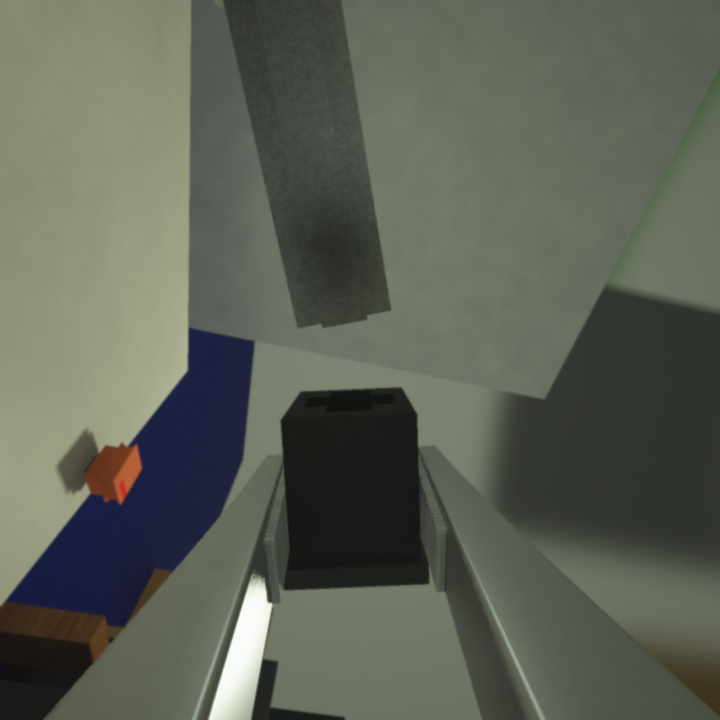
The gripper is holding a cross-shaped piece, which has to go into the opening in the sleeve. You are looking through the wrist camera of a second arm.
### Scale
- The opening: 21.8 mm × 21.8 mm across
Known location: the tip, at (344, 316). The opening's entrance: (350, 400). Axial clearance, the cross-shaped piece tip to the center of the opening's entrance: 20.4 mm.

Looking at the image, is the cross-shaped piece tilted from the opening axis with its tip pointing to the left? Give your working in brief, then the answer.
Tip at (344, 316)
50 mm back along its center line: (294, 59)
If it were straight, that would be at (332, 73)
The difference has a component of 36.4 px to the left
At about 5.05 px/mm, that's 36.4 / 5.05 = 7.2 mm
Its back end leans asin(7.2 / 50) = 8° that way, so its tip points to the right
Answer: no

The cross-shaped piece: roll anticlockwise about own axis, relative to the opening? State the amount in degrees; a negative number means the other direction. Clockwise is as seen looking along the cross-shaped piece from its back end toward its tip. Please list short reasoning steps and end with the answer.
Across its tip, its midline runs from (299, 324) to (388, 307)
Matched to the opening, that would run from (299, 324) to (388, 308)
So it's rolled about 2° anticlockwise
Answer: +2

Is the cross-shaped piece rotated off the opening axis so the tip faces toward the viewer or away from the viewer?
away

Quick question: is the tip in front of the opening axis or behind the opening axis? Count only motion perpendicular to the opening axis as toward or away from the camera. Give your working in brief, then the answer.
Tip at (344, 316), opening at (350, 400)
Gap along the axis ≈ 20.4 mm
Pushed straight in, it lands at (348, 406)
Its miss has a component of 5.9 px toward the viewer
Scale that way ≈ 0.96 px/mm
Offset = 5.9 / 0.96 = 6.1 mm
Answer: in front
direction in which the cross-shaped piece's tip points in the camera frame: [0.18, 0.95, 0.26]
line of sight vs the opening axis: 77°
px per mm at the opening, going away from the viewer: 0.9
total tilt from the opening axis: 12°
